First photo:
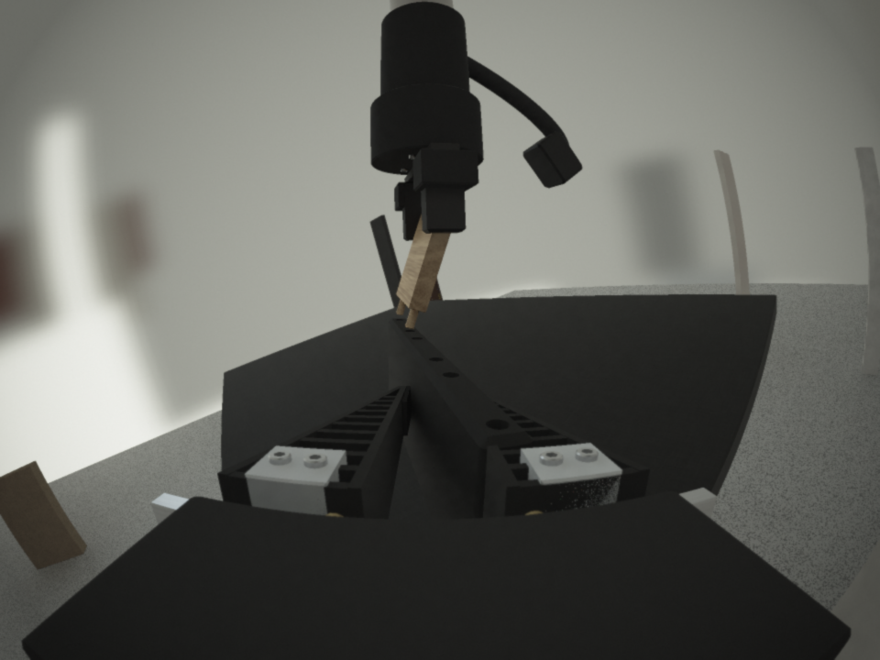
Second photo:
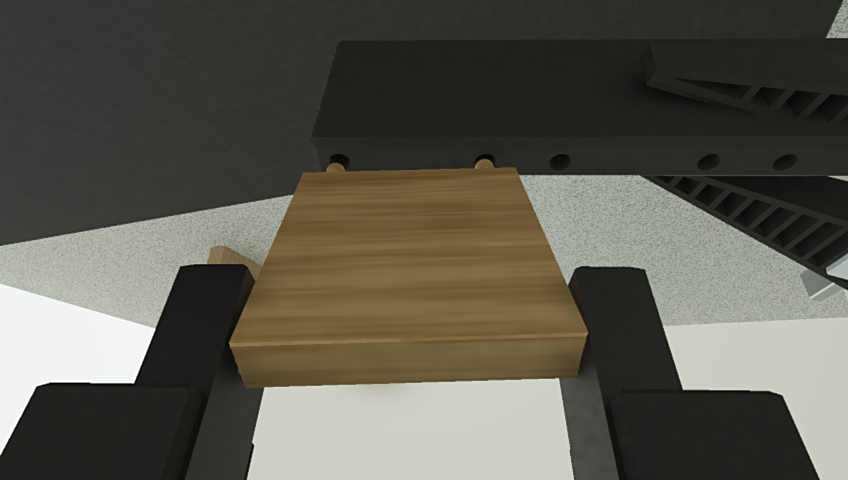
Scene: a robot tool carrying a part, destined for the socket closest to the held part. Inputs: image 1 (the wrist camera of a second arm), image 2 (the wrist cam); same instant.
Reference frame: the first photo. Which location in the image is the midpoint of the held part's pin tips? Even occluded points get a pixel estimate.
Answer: [403, 320]

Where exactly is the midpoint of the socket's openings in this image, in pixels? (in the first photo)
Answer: [404, 324]

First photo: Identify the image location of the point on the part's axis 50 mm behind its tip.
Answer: [426, 247]

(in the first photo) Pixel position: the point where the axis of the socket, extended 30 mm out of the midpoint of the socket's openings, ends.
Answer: [404, 279]

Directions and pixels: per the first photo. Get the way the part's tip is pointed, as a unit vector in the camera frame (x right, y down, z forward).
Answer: [-0.30, 0.94, 0.15]

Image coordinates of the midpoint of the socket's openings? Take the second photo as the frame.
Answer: [412, 162]

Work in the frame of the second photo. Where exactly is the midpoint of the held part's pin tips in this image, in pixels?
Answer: [410, 168]

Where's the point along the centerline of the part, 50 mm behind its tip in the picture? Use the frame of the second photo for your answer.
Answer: [410, 268]

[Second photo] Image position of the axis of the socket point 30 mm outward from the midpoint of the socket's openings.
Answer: [408, 236]

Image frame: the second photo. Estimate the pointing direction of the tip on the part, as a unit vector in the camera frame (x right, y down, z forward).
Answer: [-0.02, -0.55, 0.84]

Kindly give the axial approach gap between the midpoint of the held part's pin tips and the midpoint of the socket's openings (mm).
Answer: 2.8 mm

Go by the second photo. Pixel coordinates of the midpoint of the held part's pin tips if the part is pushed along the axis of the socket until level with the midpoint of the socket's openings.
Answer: [410, 162]

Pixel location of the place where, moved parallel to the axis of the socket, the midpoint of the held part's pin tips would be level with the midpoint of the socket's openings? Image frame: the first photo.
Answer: [403, 324]

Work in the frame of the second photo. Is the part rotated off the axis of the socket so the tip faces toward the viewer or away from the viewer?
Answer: away

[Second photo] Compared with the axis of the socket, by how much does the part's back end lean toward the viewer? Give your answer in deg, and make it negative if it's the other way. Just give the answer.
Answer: 16

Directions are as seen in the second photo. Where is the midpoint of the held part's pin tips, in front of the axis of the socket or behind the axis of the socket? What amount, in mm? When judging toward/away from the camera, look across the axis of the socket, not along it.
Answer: behind, 0.1 mm

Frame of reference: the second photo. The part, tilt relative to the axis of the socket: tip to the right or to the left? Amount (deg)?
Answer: left, 1°

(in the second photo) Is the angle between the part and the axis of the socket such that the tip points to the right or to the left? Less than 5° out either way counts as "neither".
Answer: neither

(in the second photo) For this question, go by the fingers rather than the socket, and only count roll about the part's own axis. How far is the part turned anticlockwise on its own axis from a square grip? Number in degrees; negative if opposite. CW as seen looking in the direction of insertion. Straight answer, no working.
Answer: 0

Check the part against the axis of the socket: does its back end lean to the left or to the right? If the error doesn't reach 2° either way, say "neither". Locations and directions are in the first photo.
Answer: right
